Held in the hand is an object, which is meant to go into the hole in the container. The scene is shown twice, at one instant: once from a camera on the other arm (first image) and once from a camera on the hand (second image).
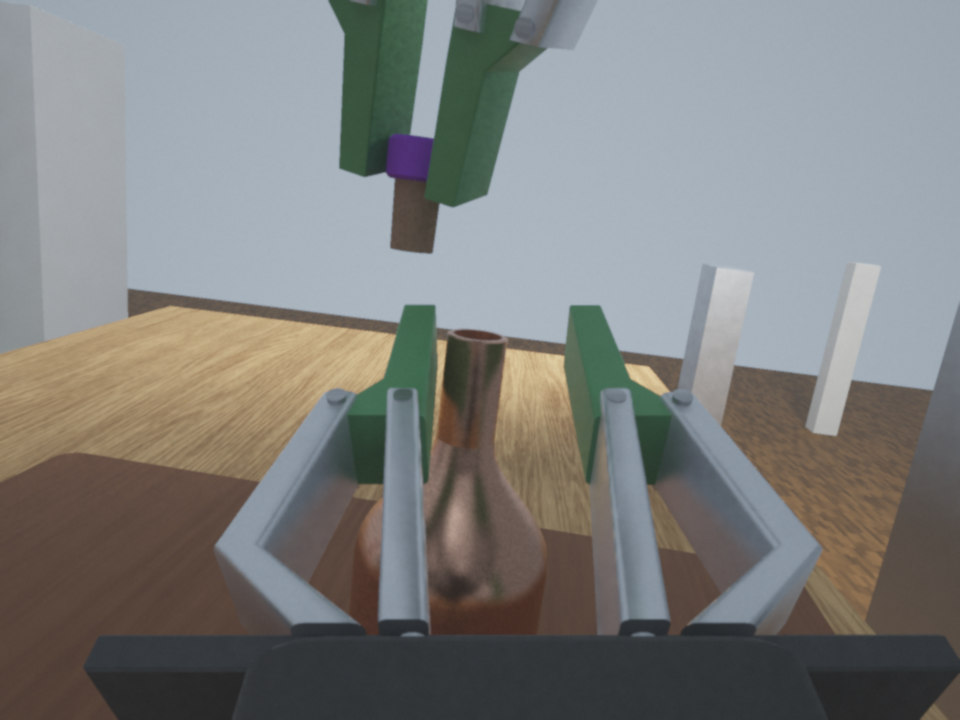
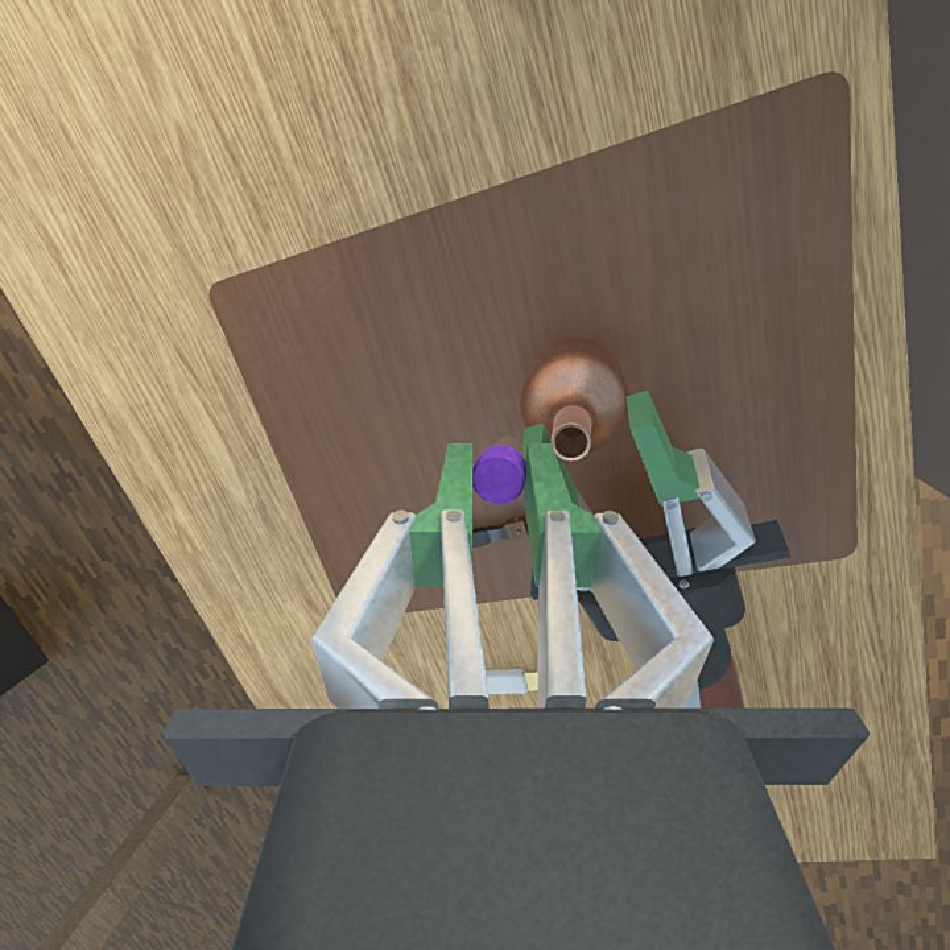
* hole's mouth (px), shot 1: (477, 334)
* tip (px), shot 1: (411, 250)
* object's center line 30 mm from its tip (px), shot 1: (422, 144)
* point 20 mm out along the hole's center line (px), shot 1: (486, 265)
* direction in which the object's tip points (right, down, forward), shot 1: [-0.13, 0.96, 0.23]
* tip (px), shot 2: (508, 451)
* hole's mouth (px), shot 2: (571, 442)
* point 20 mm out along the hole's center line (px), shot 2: (569, 458)
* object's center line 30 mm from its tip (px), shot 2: (498, 478)
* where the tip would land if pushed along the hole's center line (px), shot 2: (514, 436)
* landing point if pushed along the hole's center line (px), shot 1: (405, 319)
